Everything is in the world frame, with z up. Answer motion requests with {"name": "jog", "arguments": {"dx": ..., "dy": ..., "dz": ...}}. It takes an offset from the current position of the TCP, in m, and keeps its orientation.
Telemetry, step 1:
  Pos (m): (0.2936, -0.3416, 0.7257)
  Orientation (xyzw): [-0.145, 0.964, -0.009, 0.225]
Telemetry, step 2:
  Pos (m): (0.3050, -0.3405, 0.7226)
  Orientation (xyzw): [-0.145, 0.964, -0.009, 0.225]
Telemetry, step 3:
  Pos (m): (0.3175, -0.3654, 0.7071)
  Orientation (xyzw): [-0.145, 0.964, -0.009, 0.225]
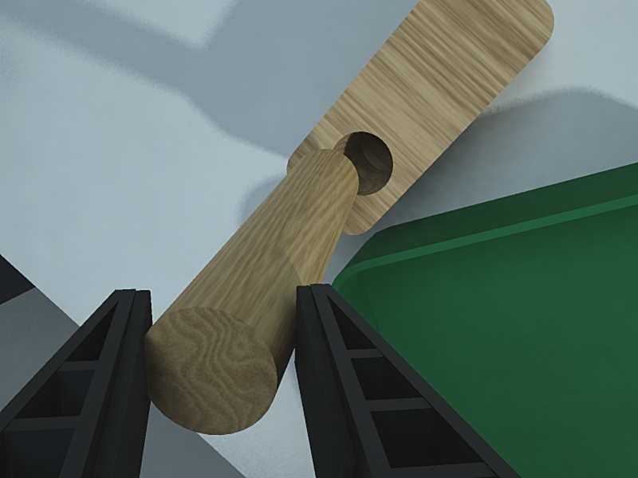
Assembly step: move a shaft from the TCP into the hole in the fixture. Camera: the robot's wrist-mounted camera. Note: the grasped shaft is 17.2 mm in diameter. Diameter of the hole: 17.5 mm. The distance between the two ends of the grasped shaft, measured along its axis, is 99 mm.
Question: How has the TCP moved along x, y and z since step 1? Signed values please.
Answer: (0.0239, -0.0238, -0.0186)
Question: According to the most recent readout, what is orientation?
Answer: [-0.145, 0.964, -0.009, 0.225]
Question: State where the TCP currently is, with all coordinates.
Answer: (0.3175, -0.3654, 0.7071)
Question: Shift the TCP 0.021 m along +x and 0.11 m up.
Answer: {"name": "jog", "arguments": {"dx": 0.0210, "dy": 0.0000, "dz": 0.1100}}
